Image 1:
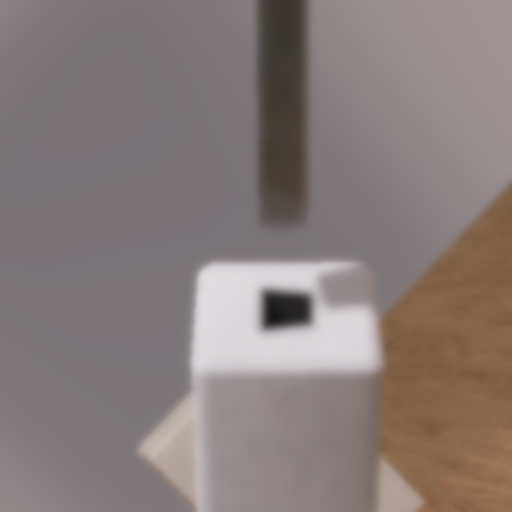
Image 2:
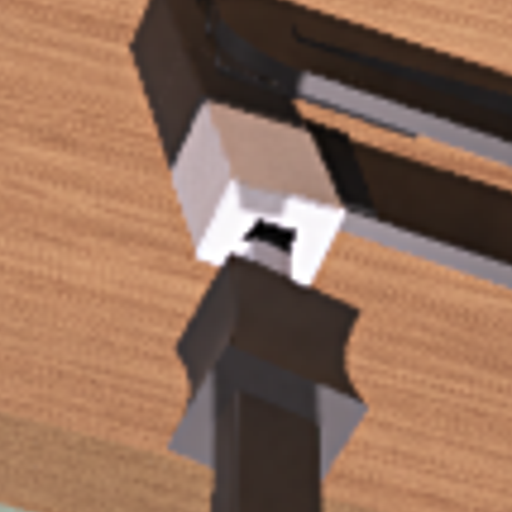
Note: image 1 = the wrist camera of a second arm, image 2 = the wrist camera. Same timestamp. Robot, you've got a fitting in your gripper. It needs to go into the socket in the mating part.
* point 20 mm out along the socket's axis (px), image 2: (323, 368)
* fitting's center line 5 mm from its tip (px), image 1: (284, 108)
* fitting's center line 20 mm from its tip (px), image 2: (266, 376)
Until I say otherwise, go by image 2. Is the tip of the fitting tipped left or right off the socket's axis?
right
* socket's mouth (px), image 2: (271, 235)
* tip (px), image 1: (285, 225)
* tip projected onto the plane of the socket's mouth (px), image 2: (258, 233)
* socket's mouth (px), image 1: (287, 308)
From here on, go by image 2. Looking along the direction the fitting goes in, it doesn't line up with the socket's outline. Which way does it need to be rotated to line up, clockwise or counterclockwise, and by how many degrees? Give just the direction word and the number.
counterclockwise 3
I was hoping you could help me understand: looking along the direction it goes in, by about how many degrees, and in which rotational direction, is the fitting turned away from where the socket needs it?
3° clockwise
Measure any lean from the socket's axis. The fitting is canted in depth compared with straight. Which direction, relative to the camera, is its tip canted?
Away from the camera
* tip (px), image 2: (266, 254)
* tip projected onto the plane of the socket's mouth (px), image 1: (285, 297)
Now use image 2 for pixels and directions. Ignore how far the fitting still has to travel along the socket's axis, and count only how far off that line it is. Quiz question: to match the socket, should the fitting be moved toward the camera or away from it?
Away from it
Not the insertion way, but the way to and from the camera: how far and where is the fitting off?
0.8 mm too close to the camera
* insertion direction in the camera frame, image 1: [0.02, 0.80, 0.61]
